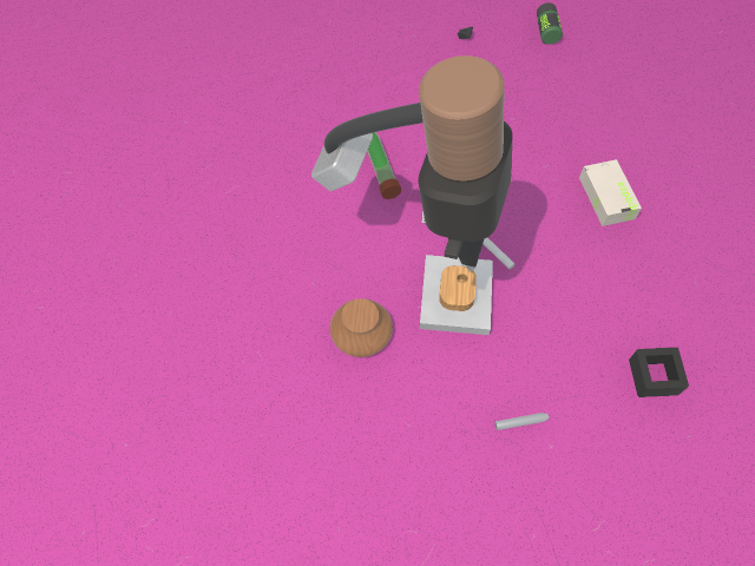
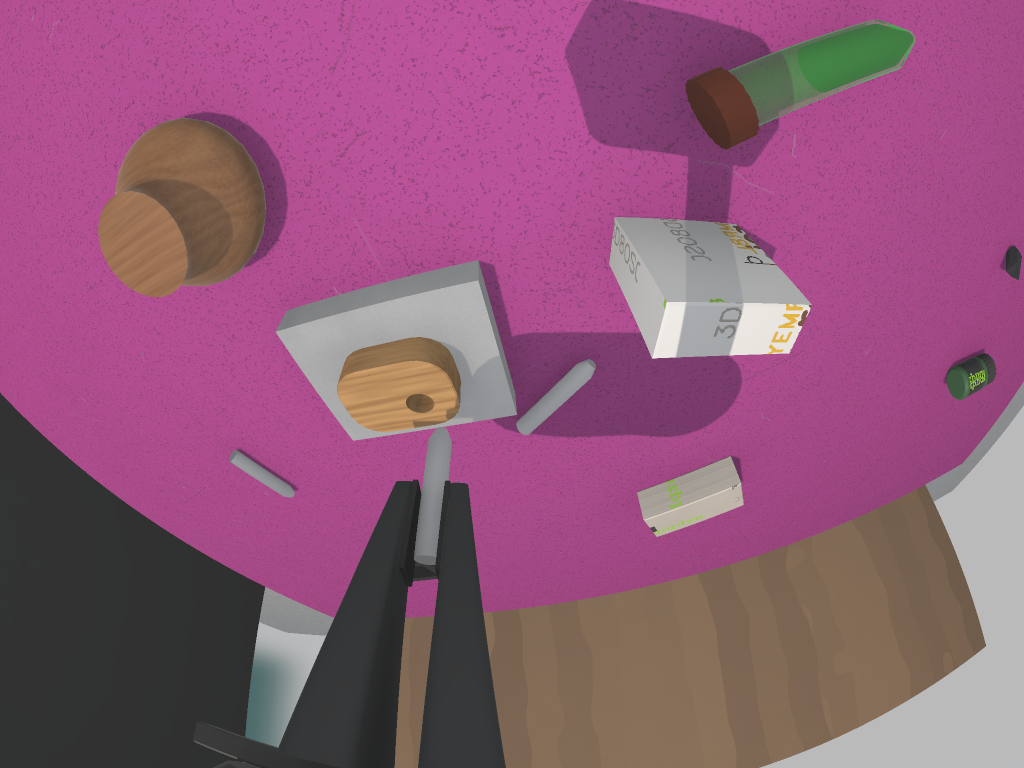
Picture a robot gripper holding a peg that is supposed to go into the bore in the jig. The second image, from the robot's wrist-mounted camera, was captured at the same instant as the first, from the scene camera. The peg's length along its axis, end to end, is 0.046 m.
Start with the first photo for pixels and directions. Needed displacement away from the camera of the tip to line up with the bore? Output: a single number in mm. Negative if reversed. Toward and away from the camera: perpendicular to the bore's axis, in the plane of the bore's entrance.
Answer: -7
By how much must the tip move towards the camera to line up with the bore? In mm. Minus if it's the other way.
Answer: 7
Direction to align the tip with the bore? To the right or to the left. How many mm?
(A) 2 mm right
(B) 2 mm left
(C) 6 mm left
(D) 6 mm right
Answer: C
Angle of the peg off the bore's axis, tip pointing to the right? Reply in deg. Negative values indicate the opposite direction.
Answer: 0.2
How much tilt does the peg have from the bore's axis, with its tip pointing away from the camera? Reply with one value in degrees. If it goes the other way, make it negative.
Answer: 2.7
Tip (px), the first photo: [470, 269]
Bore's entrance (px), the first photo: [462, 278]
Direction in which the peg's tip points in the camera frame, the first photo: [0.04, 0.43, 0.90]
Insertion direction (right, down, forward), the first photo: [0.03, 0.47, 0.88]
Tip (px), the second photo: [441, 431]
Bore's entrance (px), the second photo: [420, 403]
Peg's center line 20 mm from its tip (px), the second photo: [435, 481]
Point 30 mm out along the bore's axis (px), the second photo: [412, 478]
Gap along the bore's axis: 8 mm
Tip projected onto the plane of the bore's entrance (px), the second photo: [442, 412]
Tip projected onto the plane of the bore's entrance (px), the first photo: [469, 273]
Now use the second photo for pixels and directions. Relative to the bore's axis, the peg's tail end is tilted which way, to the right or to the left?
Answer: Left
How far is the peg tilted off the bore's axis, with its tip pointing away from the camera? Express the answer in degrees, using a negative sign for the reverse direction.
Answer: -0.5
